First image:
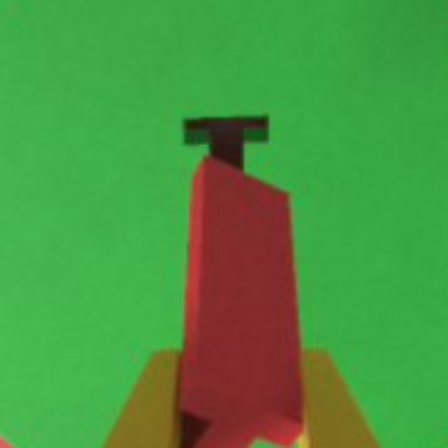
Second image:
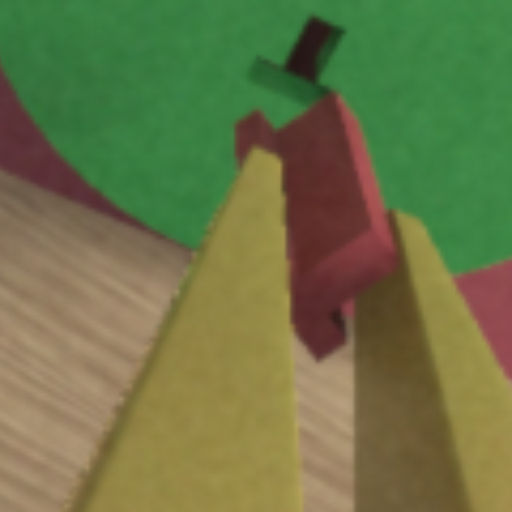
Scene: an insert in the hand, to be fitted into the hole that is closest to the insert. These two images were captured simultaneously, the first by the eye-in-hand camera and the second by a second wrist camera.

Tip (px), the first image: [224, 210]
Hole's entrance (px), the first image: [226, 159]
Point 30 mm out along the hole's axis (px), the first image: [224, 238]
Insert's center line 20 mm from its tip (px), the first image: [224, 303]
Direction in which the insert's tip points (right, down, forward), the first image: [0.04, -0.71, 0.70]
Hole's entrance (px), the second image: [307, 60]
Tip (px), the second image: [304, 134]
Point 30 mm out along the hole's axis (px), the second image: [302, 175]
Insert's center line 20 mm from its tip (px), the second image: [316, 193]
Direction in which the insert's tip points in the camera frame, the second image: [-0.04, -0.24, 0.97]
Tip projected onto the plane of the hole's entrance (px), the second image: [307, 59]
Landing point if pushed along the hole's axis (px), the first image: [226, 160]

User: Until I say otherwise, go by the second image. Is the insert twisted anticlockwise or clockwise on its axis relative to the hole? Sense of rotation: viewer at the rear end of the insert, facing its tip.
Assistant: Clockwise

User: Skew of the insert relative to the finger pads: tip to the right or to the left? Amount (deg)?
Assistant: 0°

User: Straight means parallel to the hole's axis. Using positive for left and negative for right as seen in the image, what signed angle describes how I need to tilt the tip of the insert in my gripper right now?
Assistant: -4°

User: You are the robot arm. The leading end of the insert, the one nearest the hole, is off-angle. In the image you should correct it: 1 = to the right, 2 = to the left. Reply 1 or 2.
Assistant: 1

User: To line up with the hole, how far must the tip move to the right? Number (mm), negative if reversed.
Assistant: -0.1

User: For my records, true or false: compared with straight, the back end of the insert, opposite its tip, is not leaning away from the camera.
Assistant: True

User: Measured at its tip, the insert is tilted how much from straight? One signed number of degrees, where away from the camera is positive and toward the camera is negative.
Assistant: +10°
